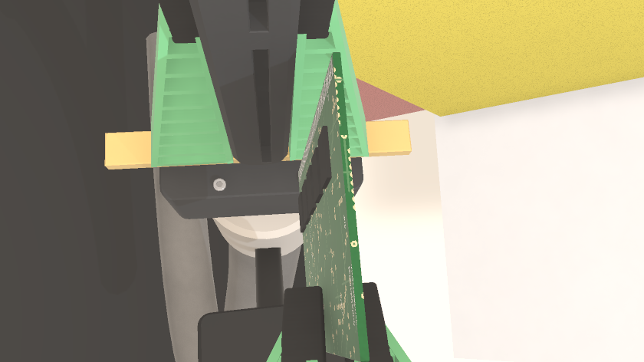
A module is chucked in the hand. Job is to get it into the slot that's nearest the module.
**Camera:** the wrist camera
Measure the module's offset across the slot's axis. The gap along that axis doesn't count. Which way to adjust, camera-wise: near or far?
Far.
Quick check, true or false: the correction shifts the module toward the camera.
False
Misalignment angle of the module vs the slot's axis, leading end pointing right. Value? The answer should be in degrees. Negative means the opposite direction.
0
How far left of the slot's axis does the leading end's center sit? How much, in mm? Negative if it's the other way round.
-13.0
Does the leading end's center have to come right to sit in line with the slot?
no
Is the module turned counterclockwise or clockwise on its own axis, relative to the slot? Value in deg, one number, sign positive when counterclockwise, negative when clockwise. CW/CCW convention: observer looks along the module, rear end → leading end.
-2
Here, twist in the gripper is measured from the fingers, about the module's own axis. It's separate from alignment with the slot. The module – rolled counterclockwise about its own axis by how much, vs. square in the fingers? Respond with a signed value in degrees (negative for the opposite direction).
-8
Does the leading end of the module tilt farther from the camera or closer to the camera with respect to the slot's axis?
farther
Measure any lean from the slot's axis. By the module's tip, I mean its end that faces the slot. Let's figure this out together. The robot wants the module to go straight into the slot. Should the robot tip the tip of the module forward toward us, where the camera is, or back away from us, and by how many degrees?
Forward toward us, 2 degrees.
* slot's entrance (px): (264, 122)
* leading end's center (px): (313, 128)
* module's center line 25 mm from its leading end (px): (320, 220)
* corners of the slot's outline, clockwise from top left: (252, 51), (268, 50), (271, 162), (262, 162)
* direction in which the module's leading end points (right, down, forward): [-0.07, -0.97, 0.21]
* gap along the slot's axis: 3.3 mm
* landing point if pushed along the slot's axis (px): (312, 116)
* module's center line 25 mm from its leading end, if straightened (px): (320, 221)
